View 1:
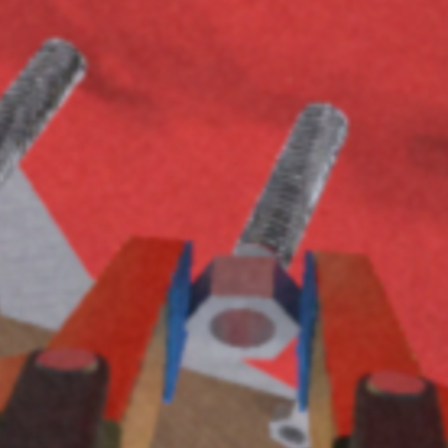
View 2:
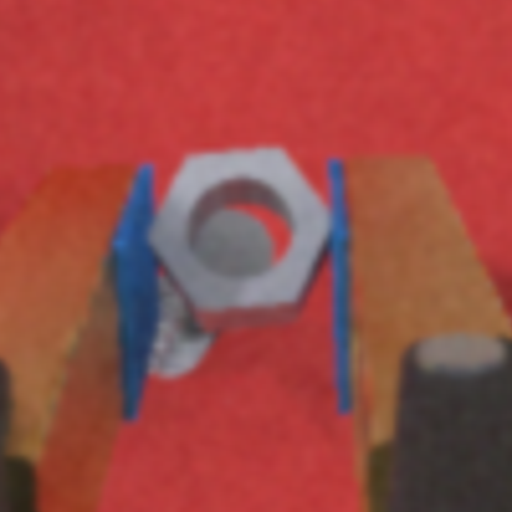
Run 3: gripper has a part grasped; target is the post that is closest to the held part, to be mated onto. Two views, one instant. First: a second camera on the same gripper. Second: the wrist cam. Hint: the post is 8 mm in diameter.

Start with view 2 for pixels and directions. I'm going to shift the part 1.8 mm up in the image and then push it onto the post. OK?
No. Tilt the part's tail end 16° right, pivoting on its leading end. Then make that move, and guide it straight on.
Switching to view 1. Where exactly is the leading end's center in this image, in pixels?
x=246, y=286
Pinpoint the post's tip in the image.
x=258, y=265
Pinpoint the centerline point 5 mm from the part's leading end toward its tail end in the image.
x=243, y=317
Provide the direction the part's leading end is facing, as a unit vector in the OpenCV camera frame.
[0.02, -0.74, 0.67]
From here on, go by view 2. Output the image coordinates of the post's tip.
x=232, y=250
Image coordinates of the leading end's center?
x=244, y=253
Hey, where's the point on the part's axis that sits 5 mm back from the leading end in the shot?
x=241, y=234
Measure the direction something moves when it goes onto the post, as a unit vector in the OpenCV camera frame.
[-0.29, 0.36, 0.88]
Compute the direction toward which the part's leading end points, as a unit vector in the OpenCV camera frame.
[-0.02, 0.37, 0.93]
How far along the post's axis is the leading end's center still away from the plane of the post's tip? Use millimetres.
5.3 mm
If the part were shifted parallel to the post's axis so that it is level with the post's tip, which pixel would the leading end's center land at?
x=230, y=271
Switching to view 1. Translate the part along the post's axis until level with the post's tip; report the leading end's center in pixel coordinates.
x=259, y=257
